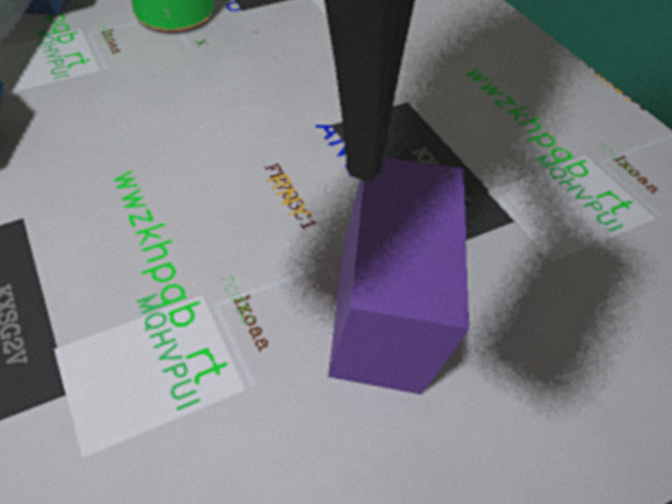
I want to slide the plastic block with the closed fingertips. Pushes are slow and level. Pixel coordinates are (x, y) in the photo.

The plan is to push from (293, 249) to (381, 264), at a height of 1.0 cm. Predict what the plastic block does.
It slides, and turns clockwise by about 25° (seen from above).

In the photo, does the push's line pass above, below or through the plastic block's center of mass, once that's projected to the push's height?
Above it

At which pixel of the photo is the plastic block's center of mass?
(393, 275)
